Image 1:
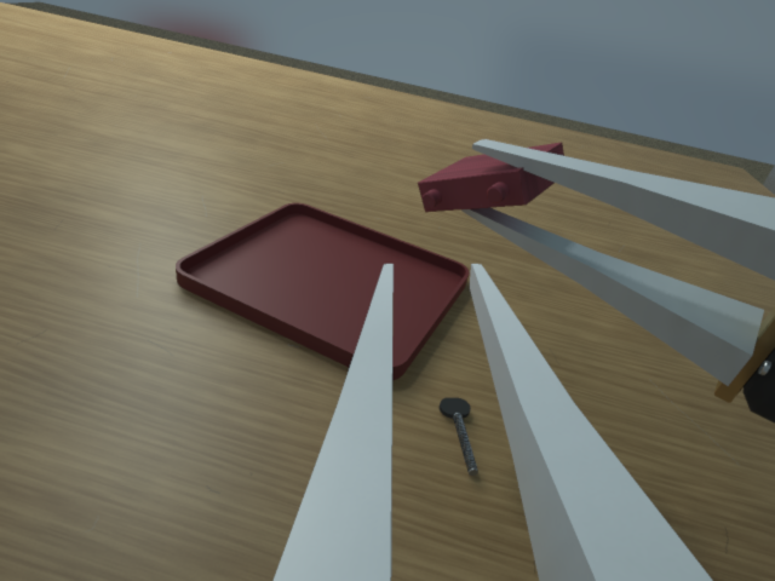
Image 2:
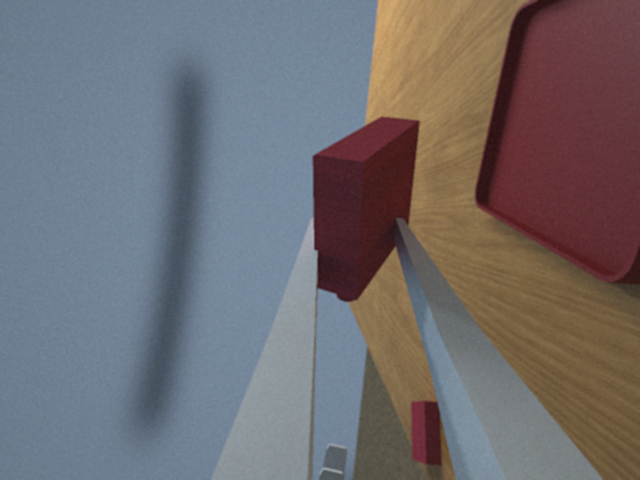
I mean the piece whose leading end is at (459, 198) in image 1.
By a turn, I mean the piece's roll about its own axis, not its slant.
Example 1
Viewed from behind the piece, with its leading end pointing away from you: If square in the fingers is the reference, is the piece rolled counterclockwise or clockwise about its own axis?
Clockwise

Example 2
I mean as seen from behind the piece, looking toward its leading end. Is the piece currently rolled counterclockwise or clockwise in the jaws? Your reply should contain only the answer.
Clockwise

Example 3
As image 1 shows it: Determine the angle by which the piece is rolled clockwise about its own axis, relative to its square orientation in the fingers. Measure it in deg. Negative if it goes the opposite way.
-27

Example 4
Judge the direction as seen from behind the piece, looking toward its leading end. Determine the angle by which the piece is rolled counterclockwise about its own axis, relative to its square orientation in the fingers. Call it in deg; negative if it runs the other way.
-27

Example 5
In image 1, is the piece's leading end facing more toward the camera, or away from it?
Toward
